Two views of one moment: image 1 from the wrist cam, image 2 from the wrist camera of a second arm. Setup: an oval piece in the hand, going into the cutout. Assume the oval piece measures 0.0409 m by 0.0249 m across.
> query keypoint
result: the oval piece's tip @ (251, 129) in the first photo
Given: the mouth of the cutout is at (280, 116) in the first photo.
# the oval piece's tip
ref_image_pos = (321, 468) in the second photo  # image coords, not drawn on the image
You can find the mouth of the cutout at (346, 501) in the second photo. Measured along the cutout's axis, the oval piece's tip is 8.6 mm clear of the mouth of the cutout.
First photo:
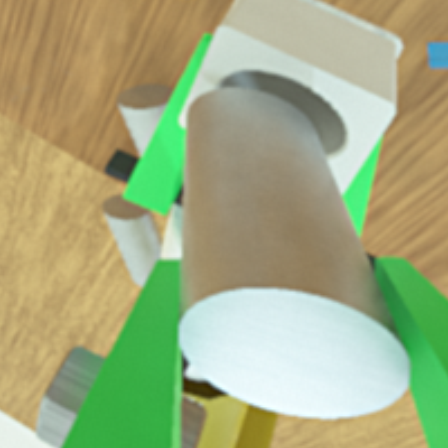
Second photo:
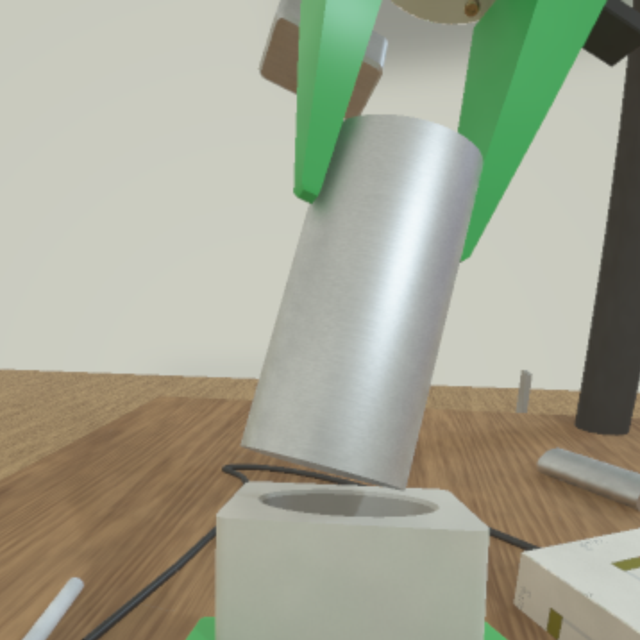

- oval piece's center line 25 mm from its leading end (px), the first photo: (260, 171)
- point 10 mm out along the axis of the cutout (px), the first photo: (274, 133)
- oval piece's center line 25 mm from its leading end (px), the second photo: (346, 370)
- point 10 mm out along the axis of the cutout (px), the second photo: (347, 461)
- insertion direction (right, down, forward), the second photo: [-0.02, 1.00, 0.07]
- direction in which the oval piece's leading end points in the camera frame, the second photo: [-0.27, 0.96, -0.12]
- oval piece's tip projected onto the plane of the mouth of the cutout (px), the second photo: (320, 503)
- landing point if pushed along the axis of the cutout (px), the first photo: (257, 114)

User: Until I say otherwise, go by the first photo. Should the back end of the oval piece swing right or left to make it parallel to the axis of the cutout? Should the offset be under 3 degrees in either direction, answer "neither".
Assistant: left

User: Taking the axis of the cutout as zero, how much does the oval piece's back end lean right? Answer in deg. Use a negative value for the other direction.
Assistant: 14

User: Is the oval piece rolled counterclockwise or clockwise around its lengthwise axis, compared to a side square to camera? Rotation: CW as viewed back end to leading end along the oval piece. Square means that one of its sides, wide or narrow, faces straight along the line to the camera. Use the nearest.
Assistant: clockwise

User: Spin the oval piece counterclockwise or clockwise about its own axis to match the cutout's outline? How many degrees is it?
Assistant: 2 degrees clockwise

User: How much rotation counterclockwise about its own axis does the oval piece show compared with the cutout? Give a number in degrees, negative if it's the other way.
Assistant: 2

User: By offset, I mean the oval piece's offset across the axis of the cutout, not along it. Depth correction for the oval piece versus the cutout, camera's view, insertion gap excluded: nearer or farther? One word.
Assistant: nearer

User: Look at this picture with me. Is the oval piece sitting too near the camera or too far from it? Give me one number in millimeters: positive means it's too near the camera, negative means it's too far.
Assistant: -2.3 mm

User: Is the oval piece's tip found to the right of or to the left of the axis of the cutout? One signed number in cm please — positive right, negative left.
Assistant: -0.66

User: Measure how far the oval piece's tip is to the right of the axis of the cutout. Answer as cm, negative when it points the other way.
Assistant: -0.66

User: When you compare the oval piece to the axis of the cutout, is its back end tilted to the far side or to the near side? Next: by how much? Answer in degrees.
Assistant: 12 degrees to the near side

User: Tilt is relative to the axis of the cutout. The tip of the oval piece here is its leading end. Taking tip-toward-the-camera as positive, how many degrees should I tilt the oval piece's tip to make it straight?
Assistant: 12 degrees

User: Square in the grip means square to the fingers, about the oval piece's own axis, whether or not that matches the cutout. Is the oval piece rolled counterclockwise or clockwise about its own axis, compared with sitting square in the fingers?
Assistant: clockwise
